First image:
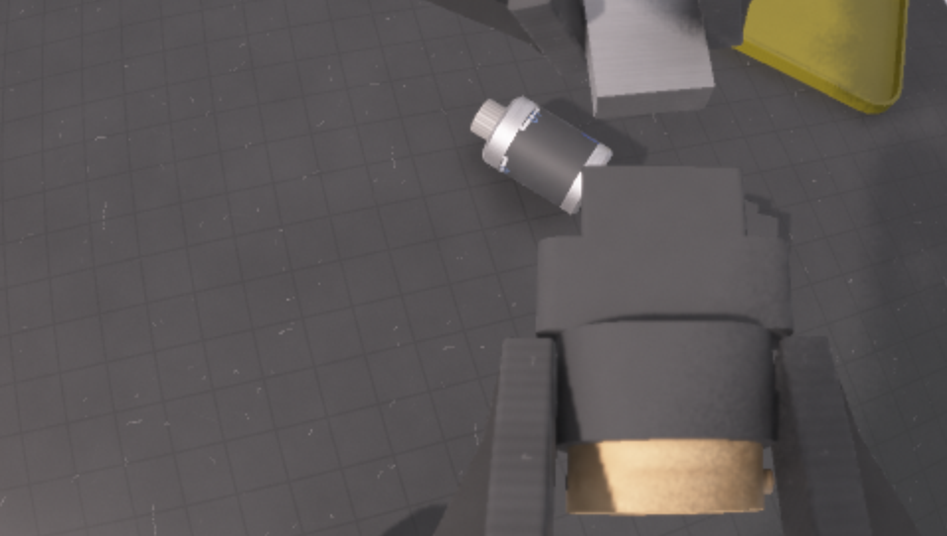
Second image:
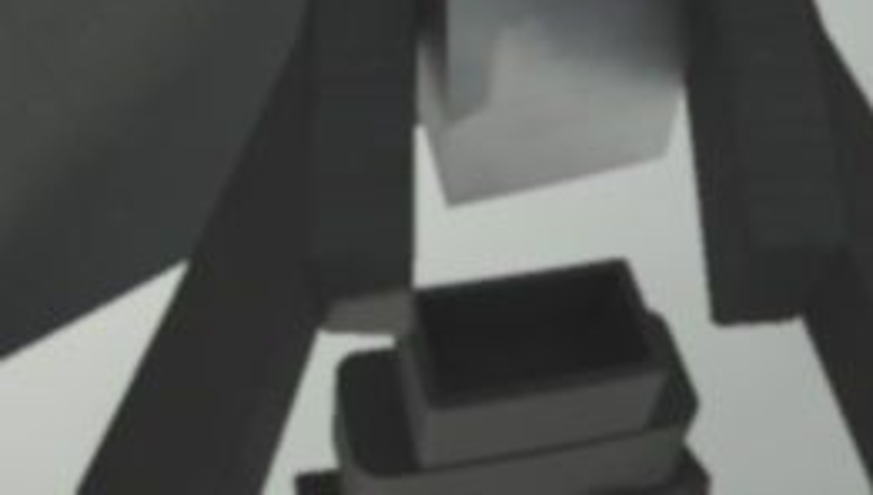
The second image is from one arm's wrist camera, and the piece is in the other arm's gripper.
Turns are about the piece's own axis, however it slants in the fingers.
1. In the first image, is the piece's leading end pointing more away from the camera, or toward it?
Away
